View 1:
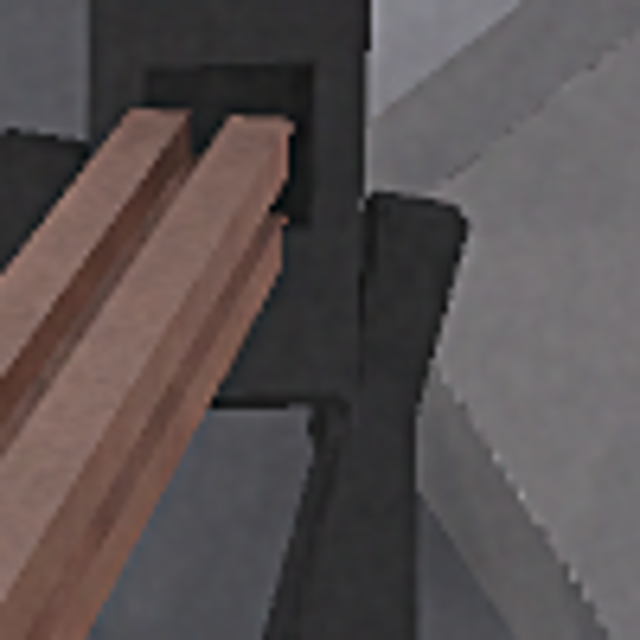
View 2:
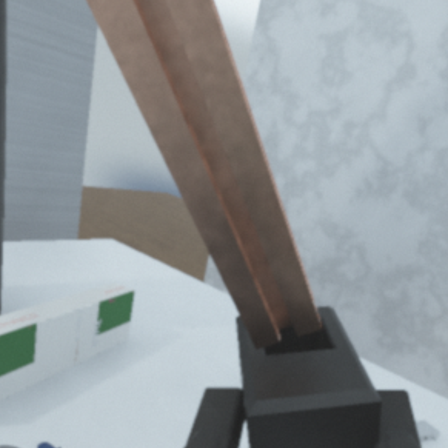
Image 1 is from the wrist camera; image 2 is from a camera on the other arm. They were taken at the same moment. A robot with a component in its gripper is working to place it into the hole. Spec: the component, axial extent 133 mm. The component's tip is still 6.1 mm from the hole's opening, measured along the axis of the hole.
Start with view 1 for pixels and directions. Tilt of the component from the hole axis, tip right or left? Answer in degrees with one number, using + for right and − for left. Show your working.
Tip at [206, 189]
50 mm back along its center line: [53, 427]
If it were straight, that would be at [253, 300]
The difference has a component of 187.6 px left
At about 13.42 px/mm, that's 187.6 / 13.42 = 14.0 mm
Its back end leans asin(14.0 / 50) = 16° that way, so its tip points right
Answer: 16

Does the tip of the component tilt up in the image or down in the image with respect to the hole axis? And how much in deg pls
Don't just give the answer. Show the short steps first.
Tip at [206, 189]
50 mm back along its center line: [53, 427]
If it were straight, that would be at [253, 300]
The difference has a component of 144.1 px down in the image
At about 12.9 px/mm, that's 144.1 / 12.9 = 11.2 mm
Its back end leans asin(11.2 / 50) = 13° that way, so its tip points up in the image
Answer: 13° up

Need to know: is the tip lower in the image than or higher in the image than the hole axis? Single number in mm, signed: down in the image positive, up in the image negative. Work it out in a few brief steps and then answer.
Tip at [206, 189], hole at [229, 151]
Gap along the axis ≈ 6.1 mm
Pushed straight in, it lands at [201, 179]
Its miss has a component of 28.9 px down in the image
Scale that way ≈ 10.28 px/mm
Offset = 28.9 / 10.28 = 2.8 mm
Answer: 2.8

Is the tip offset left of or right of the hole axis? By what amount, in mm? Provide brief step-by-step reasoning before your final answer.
Tip at [206, 189], hole at [229, 151]
Gap along the axis ≈ 6.1 mm
Pushed straight in, it lands at [201, 179]
Its miss has a component of 25.3 px left
Scale that way ≈ 10.38 px/mm
Offset = 25.3 / 10.38 = 2.4 mm
Answer: 2.4 mm left
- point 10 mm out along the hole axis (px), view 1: [238, 166]
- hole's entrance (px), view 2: [294, 334]
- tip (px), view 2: [284, 317]
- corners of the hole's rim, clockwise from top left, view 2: [258, 322], [320, 317], [334, 347], [265, 354]
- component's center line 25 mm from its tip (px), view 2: [246, 223]
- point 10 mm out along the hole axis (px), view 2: [293, 296]
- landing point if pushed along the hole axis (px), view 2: [285, 341]
